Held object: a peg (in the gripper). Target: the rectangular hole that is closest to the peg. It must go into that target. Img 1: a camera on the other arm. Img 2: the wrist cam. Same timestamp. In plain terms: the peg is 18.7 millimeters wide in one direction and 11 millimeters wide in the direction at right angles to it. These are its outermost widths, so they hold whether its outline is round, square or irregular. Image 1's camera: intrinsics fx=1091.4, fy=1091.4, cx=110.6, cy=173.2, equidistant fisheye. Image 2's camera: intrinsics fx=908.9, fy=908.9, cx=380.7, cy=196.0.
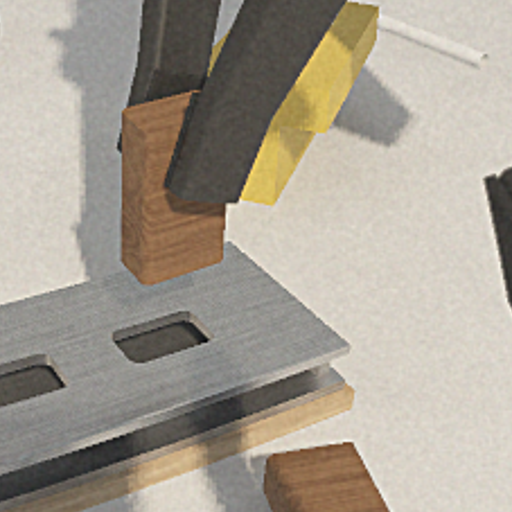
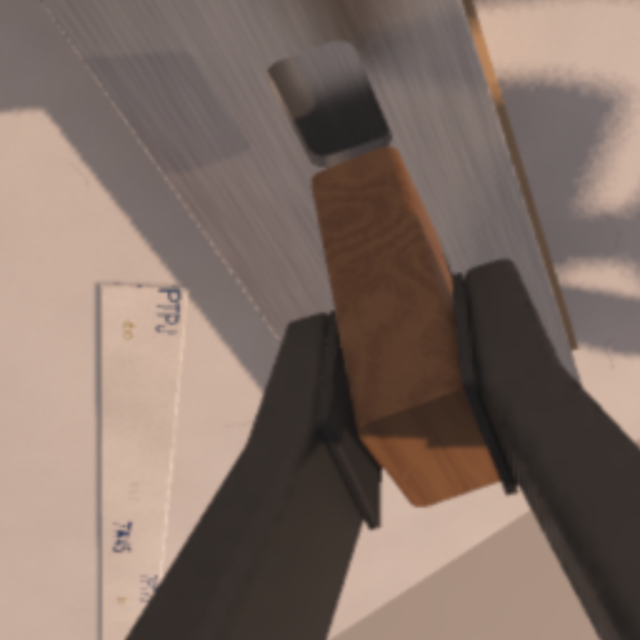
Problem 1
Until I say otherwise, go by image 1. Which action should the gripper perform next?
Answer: Swing the peg's rear end 4° farther from the camera, pivoting on its tip. Shift the peg 1.4 mm left and 3.6 mm farther from the camera. Then push it straight in.
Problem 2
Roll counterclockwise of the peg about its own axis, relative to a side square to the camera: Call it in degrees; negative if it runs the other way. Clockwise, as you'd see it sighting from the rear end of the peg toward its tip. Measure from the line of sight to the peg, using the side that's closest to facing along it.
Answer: 32
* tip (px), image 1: x=172, y=259
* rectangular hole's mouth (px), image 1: x=162, y=336
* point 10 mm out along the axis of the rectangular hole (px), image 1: x=163, y=297
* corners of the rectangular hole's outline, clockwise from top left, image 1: x=106, y=333, x=188, y=308, x=218, y=338, x=134, y=365
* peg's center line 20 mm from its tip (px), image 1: x=175, y=174
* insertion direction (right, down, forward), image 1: [0.00, 0.88, 0.47]
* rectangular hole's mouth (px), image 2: x=331, y=108
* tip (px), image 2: x=376, y=210
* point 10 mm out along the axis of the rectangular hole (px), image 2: x=337, y=154
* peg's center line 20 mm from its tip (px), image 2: x=410, y=340
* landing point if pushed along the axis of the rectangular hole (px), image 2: x=358, y=102
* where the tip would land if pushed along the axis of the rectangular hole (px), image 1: x=168, y=346
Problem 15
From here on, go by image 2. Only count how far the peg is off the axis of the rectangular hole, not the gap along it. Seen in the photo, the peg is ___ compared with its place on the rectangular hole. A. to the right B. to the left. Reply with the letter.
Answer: A
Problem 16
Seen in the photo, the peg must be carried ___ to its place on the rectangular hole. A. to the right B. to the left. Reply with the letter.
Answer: B
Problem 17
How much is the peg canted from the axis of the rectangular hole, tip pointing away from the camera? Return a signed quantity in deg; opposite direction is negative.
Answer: -1
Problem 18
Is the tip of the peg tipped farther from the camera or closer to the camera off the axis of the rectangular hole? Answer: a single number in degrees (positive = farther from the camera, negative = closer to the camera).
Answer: -1
